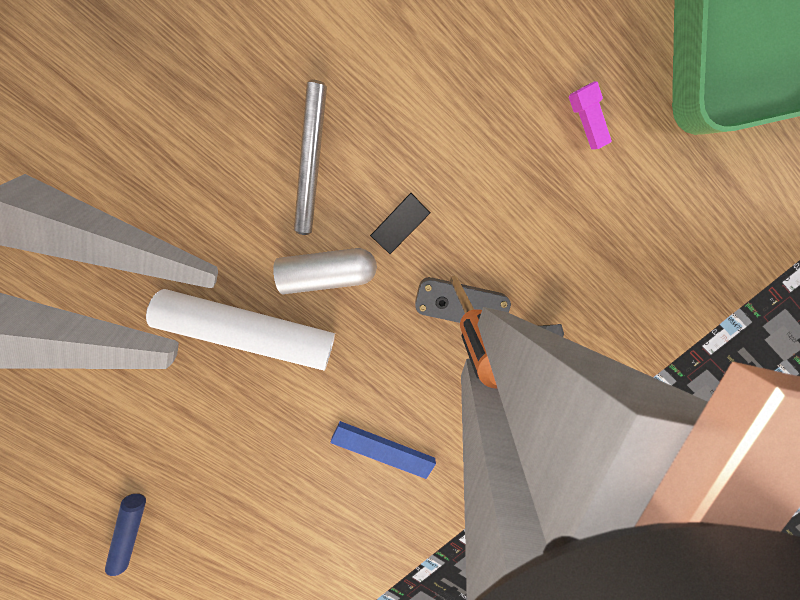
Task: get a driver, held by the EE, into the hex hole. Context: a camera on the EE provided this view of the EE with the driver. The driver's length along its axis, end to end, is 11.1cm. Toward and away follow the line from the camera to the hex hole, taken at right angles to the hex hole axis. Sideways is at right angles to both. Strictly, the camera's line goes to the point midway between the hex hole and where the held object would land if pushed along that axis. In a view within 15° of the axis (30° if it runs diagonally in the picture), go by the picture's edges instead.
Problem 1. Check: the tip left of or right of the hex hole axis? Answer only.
Right

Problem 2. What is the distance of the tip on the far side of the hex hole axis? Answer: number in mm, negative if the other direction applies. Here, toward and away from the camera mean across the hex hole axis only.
-21.2

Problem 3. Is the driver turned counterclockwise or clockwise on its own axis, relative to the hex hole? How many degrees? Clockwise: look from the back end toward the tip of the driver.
Can't tell exactly from this view: probably between 32° clockwise and 4° counterclockwise. A closer look or another angle would help.
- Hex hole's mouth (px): (442, 303)
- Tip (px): (453, 279)
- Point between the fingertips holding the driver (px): (482, 343)
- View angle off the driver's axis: 18°
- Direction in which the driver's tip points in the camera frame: [0.00, -0.33, 0.94]
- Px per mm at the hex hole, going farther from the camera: 1.4
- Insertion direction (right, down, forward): [0.00, -0.33, 0.94]
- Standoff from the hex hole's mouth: 24.0 mm
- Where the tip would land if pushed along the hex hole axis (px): (448, 268)
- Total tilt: 0°
